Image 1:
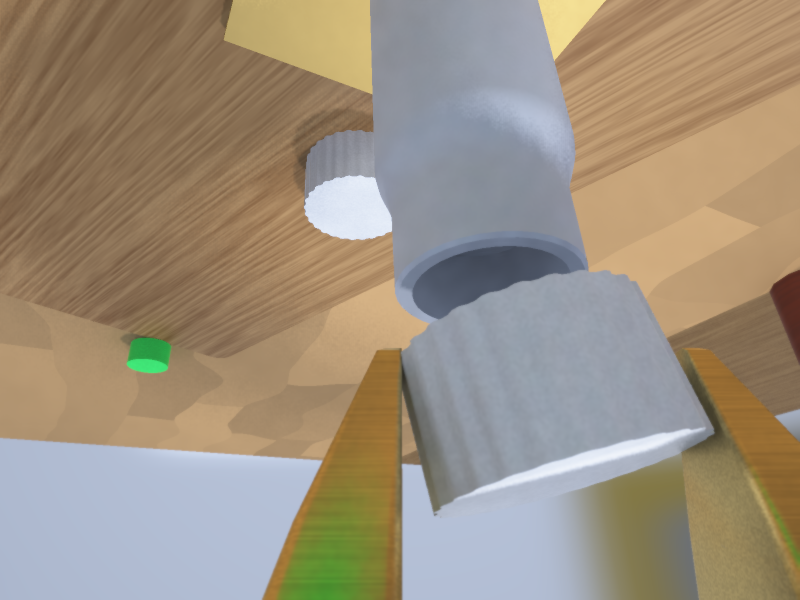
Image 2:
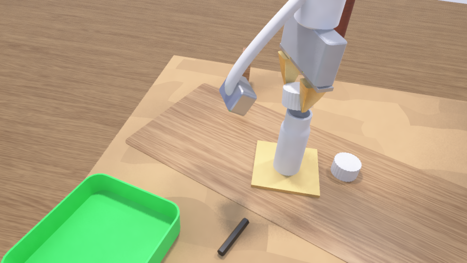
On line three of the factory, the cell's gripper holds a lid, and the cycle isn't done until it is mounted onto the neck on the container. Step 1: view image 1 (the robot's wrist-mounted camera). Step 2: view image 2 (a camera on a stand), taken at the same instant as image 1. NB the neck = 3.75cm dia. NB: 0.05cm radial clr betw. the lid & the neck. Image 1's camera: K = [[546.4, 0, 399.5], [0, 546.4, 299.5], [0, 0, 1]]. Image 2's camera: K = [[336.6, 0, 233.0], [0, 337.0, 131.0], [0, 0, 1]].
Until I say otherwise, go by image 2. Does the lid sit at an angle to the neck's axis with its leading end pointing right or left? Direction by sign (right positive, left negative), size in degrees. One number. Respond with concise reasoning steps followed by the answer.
Leading end at (297, 103)
20 mm back along its center line: (298, 90)
If it were straight, that would be at (300, 91)
The difference has a component of 1.7 px left
At about 0.74 px/mm, that's 1.7 / 0.74 = 2.3 mm
Its tail end leans asin(2.3 / 20) = 7° that way, so its leading end points right
=> 7

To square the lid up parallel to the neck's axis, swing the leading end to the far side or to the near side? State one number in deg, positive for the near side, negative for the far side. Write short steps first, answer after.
If it were straight, the lid would be seen about 56° from end-on
It's seen about 66° from end-on
Its tail end leans 66 - 56 = 10° to the far side, so its leading end points to the near side
=> -10
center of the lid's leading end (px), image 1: (516, 339)
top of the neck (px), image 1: (490, 290)
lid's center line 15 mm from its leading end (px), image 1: (547, 421)
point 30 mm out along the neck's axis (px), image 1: (512, 443)
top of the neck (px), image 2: (299, 111)
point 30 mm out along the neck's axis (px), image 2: (303, 94)
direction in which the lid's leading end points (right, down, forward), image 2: [-0.01, 0.87, 0.49]
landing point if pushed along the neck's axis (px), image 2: (295, 111)
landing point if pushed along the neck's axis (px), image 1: (506, 275)
